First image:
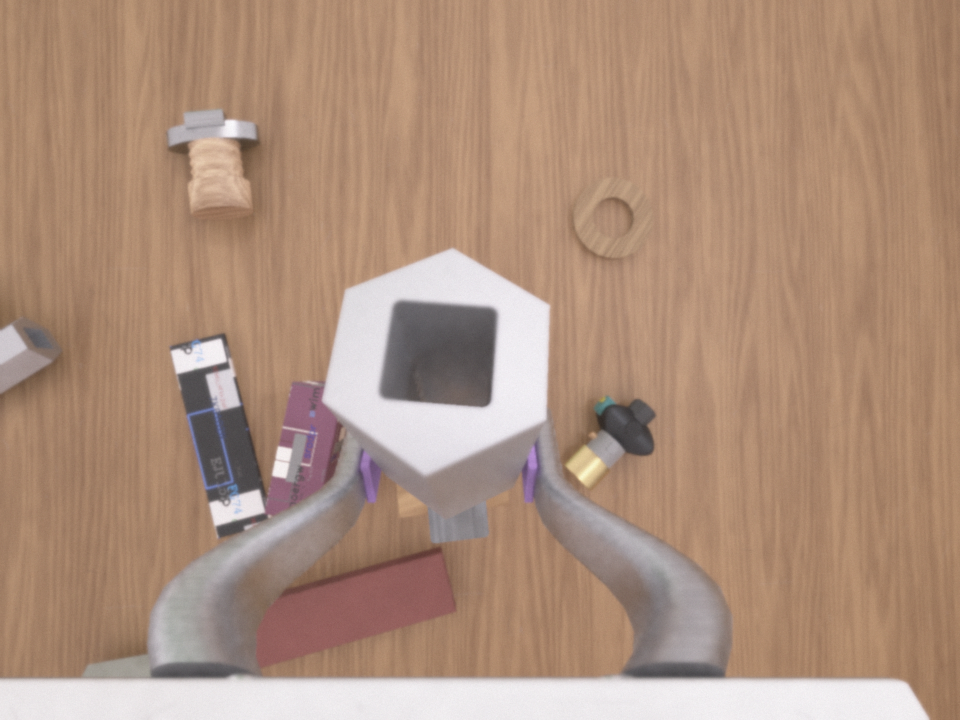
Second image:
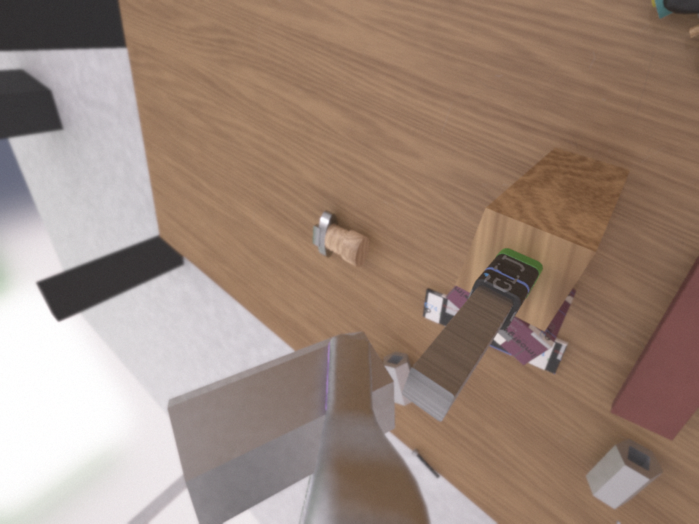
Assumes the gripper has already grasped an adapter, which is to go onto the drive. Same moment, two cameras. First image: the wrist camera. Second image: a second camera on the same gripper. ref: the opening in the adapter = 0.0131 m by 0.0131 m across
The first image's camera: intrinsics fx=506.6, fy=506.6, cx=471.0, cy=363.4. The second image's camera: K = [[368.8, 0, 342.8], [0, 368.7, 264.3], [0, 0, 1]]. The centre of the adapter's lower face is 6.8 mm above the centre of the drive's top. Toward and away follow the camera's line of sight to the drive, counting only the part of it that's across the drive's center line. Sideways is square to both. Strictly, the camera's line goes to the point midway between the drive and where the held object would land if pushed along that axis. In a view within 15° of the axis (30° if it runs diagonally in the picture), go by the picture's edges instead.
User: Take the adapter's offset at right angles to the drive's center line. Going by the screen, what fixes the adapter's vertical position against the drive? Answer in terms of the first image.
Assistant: Bring it lower

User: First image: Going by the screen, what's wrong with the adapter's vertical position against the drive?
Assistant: It's high

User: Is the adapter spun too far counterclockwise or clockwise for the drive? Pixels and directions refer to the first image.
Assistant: Clockwise

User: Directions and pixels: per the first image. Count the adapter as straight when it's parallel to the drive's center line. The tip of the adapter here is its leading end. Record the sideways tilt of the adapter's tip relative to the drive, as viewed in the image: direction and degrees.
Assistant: Right, 3°

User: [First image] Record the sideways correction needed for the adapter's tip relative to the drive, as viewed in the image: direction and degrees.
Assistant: Left, 3°

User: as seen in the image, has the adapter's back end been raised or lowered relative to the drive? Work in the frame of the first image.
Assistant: it's been raised.
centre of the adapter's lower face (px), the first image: [453, 445]
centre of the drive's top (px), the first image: [457, 510]
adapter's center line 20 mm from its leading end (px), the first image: [449, 417]
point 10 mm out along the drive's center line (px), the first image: [459, 524]
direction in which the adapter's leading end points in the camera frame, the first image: [0.00, 0.39, 0.92]
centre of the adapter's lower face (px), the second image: [366, 377]
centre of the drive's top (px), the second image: [426, 395]
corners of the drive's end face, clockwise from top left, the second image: [411, 366], [455, 395], [441, 422], [401, 394]
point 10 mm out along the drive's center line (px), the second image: [407, 421]
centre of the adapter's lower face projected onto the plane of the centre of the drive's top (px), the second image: [380, 362]
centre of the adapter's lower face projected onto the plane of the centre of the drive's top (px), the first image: [452, 441]
